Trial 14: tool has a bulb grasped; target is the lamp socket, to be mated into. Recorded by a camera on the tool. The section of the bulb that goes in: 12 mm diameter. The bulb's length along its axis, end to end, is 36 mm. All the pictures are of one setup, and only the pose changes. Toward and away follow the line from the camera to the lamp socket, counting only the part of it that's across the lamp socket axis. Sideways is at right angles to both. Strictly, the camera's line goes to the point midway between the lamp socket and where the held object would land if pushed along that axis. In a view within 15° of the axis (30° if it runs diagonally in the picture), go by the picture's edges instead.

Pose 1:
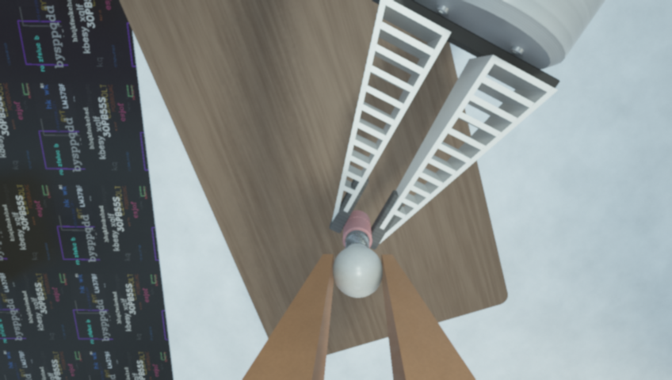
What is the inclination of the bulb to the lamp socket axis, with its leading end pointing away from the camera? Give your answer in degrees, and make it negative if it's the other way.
0
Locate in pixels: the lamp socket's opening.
(357, 241)
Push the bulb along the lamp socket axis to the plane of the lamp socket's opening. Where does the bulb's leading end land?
(357, 241)

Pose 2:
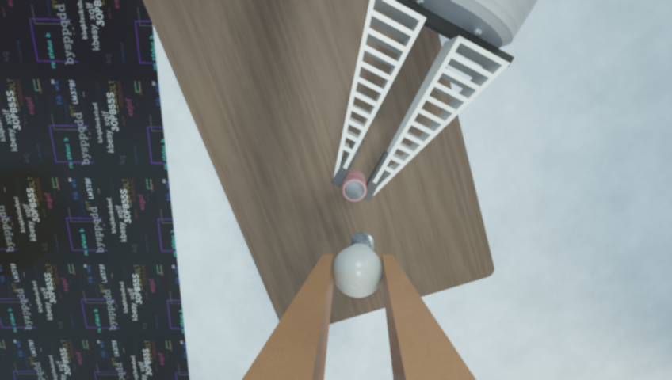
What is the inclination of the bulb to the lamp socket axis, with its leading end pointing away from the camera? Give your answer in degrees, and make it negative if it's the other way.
0
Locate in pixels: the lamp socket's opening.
(354, 190)
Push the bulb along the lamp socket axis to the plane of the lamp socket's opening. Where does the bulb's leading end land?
(361, 209)

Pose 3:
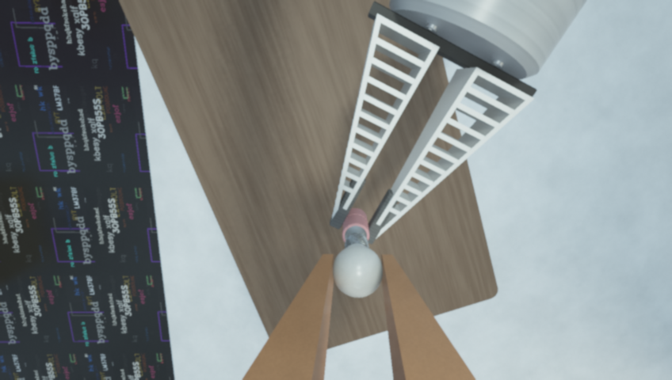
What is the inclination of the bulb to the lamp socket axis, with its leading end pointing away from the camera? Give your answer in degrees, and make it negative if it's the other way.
1
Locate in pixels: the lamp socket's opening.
(355, 236)
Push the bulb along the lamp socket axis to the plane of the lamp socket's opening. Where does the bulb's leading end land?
(356, 230)

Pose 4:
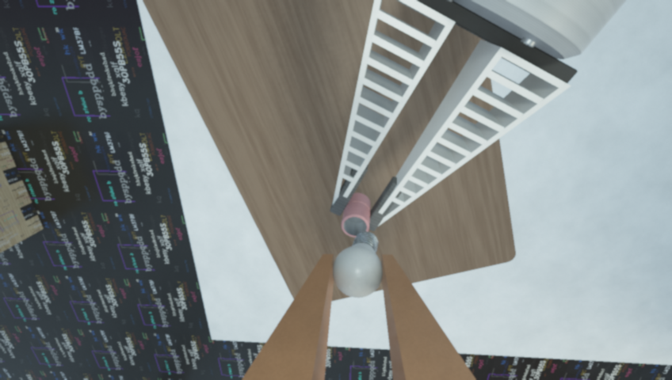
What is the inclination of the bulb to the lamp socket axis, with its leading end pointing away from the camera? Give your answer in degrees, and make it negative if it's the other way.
8
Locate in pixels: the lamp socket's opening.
(355, 226)
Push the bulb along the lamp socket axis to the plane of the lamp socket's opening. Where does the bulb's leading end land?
(367, 228)

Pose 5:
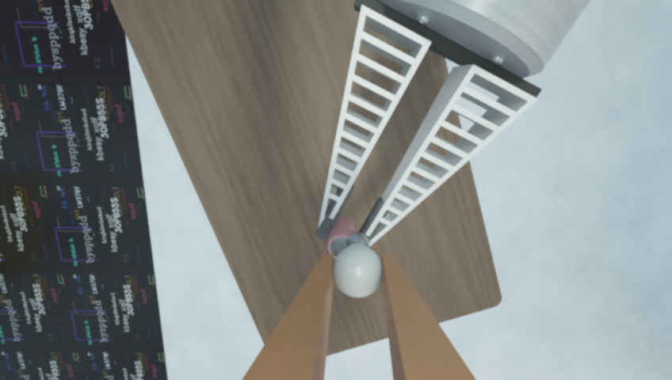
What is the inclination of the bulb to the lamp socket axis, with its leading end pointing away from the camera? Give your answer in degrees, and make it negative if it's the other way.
1
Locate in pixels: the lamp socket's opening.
(342, 248)
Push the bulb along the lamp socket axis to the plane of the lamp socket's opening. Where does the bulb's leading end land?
(357, 242)

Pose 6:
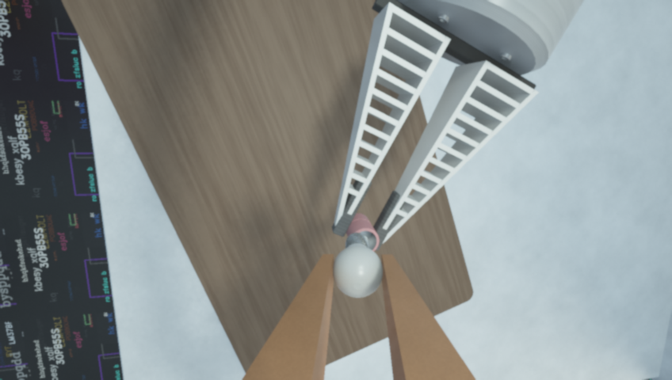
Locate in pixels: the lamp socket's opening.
(364, 242)
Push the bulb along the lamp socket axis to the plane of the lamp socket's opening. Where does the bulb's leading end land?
(356, 241)

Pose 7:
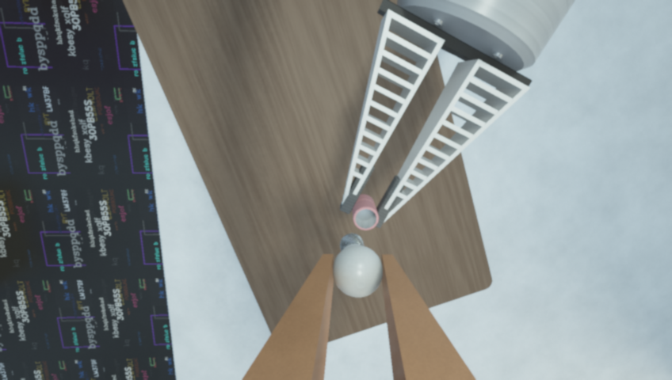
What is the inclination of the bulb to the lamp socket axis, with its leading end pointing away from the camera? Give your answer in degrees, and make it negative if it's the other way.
0
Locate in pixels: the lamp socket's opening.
(365, 218)
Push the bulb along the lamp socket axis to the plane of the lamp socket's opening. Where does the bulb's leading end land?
(349, 221)

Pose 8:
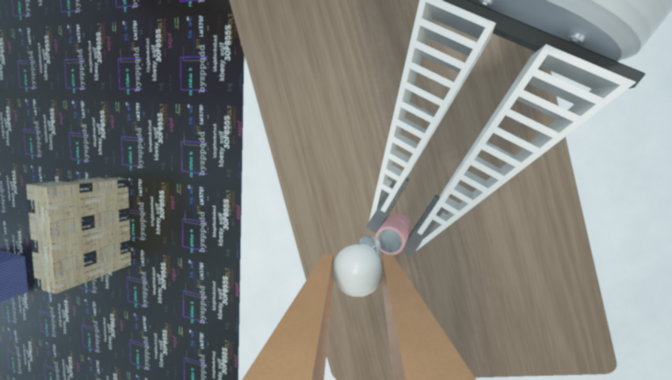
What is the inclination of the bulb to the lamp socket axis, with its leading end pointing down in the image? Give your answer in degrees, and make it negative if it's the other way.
-1
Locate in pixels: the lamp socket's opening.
(389, 241)
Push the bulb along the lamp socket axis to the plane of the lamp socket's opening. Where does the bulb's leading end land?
(370, 243)
